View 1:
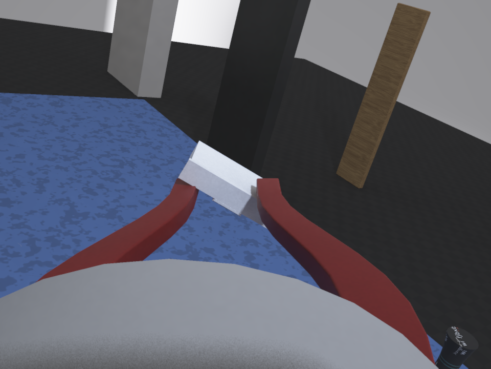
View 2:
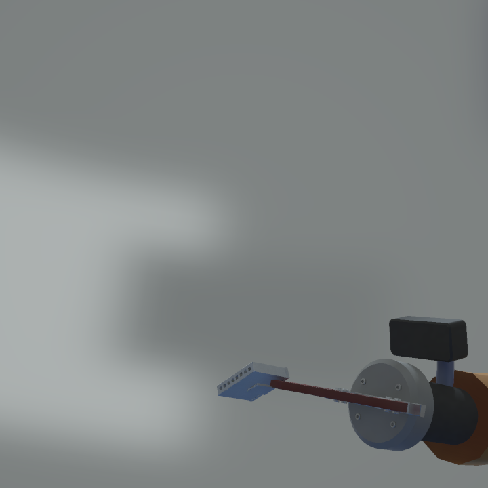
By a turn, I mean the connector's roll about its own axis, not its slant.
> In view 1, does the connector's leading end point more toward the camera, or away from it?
Away

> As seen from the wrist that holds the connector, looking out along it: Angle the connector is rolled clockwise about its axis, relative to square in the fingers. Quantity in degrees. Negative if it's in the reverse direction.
32
